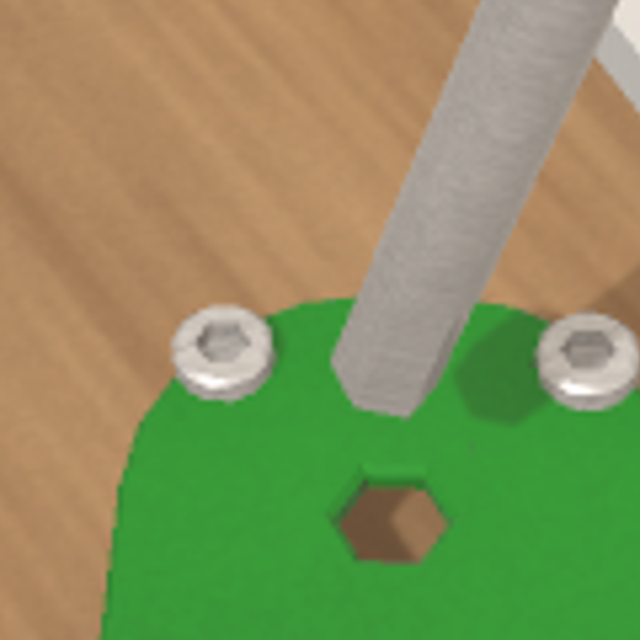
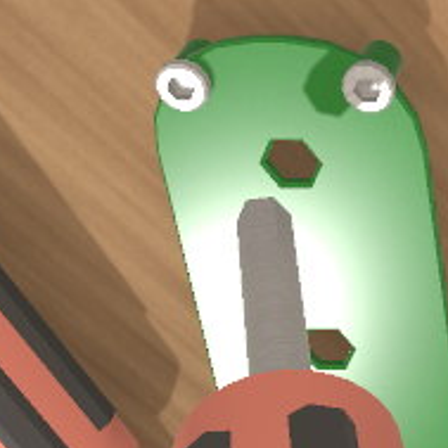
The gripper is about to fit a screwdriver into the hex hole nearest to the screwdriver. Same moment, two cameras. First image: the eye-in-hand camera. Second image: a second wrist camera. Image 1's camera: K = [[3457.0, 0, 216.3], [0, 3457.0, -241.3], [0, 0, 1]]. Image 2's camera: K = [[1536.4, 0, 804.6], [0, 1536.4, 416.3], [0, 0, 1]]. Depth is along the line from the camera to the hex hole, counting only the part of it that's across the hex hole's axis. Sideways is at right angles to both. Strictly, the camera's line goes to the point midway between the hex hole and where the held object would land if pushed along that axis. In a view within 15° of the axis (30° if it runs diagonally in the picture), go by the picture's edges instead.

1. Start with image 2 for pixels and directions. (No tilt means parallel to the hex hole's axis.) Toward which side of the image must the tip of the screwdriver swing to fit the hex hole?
Right
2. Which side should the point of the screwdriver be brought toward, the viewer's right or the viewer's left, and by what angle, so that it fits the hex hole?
The viewer's right, 14.7°
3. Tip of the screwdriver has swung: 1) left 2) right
1
